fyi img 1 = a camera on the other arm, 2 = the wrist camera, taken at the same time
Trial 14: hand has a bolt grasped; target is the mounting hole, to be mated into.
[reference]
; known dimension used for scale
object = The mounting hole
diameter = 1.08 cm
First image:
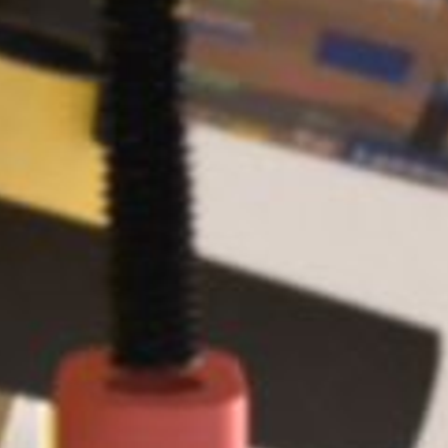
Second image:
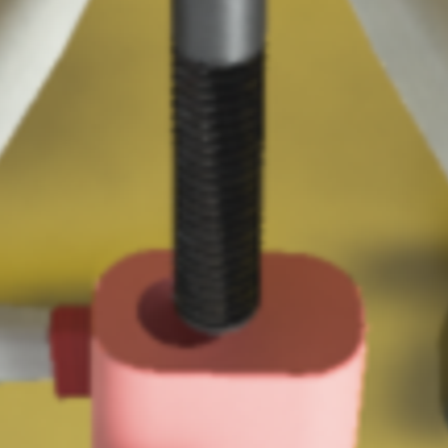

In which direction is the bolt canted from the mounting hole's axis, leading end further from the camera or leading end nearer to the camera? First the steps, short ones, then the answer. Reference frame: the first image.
If it were straight, the bolt would be seen about 79° from end-on
It's seen about 77° from end-on
Its back end leans 79 - 77 = 2° nearer to the camera, so its leading end points further from the camera
Final answer: further

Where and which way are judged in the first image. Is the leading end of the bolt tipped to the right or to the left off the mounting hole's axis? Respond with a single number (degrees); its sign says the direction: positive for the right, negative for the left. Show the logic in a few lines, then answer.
Leading end at (154, 362)
30 mm back along its center line: (143, 46)
If it were straight, that would be at (155, 45)
The difference has a component of 11.9 px to the left
At about 10.68 px/mm, that's 11.9 / 10.68 = 1.1 mm
Its back end leans asin(1.1 / 30) = 2° that way, so its leading end points to the right
Final answer: 2

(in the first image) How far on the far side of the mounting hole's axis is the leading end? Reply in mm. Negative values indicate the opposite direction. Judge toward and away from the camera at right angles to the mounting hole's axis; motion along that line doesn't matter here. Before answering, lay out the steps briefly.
The first image: leading end at (154, 362), mounting hole at (152, 383)
The second image: leading end at (216, 303), mounting hole at (185, 310)
Let g be the gap along the axis, d the offset away from the first image's camera, and s the offset to the right in the first image
s ≈ 0.2 mm
In the first image it looks 2.1 mm out along the axis: 0.98 g + 0.21 d = 2.1
In the second image it looks 3.5 mm across the axis (right is positive): 1.0 d = 3.5
Solving: g = 1.4 mm, d = 3.5 mm
Final answer: 3.5

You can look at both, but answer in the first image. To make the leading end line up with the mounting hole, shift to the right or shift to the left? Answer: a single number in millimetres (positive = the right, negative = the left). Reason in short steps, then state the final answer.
Leading end at (154, 362), mounting hole at (152, 383)
Gap along the axis ≈ 1.4 mm
Pushed straight in, it lands at (154, 376)
Its miss has a component of 2.4 px to the right
Scale that way ≈ 9.89 px/mm
Offset = 2.4 / 9.89 = 0.2 mm
Final answer: -0.2
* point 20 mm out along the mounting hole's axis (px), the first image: (152, 174)
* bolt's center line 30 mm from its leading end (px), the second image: (218, 76)
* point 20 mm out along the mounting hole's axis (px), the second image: (190, 168)
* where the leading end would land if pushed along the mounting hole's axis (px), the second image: (216, 312)
